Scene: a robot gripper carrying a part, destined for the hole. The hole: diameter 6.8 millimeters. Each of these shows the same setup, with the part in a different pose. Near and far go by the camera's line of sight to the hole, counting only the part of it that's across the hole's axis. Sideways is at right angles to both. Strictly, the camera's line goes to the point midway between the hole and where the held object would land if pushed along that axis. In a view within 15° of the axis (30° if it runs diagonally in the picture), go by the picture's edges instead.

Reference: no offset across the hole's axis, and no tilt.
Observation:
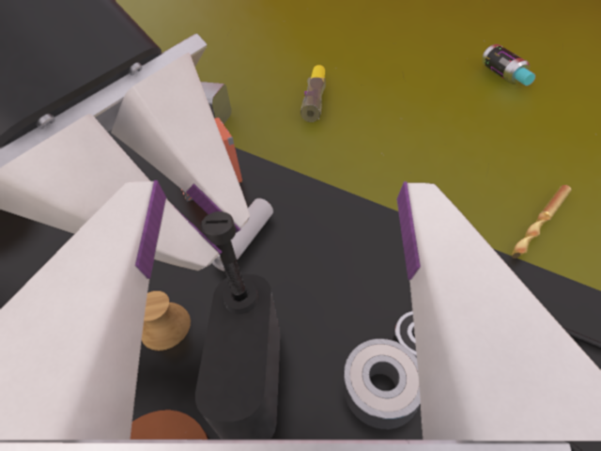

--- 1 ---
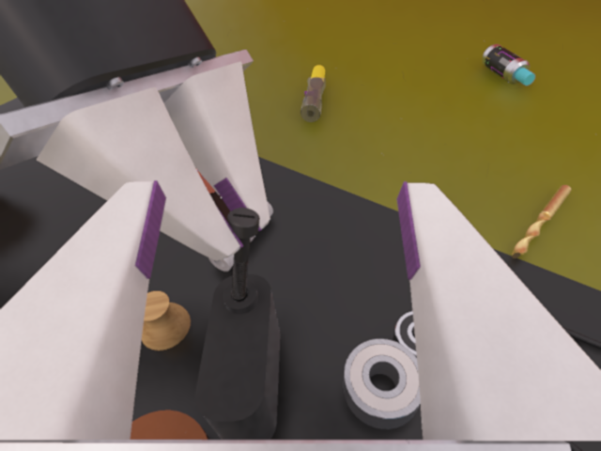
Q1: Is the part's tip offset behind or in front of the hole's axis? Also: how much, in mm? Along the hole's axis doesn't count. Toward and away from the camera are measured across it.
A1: in front, 1.9 mm
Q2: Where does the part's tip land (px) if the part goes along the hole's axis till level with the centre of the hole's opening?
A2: [239, 297]

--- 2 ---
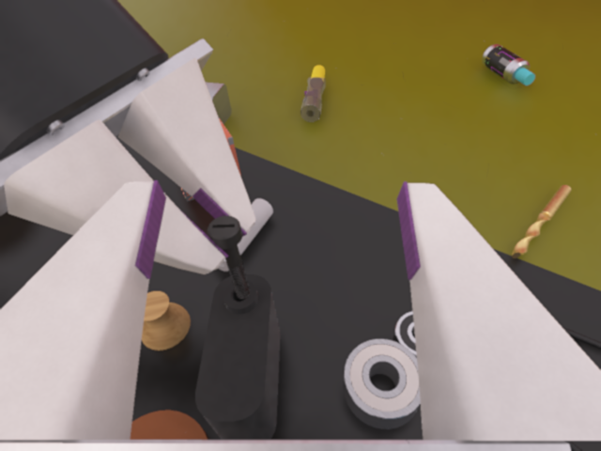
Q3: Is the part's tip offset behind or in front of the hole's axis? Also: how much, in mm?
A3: in front, 1.4 mm
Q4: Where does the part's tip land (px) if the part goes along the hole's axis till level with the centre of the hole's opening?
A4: [244, 295]

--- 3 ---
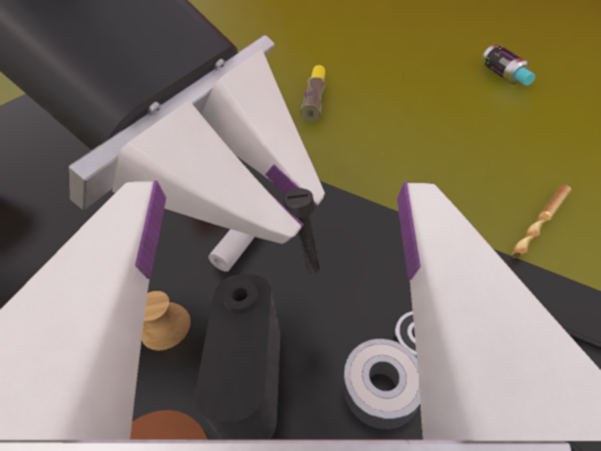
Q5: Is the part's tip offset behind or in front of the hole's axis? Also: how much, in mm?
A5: behind, 4.7 mm
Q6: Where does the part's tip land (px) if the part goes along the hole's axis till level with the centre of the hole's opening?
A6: [313, 270]
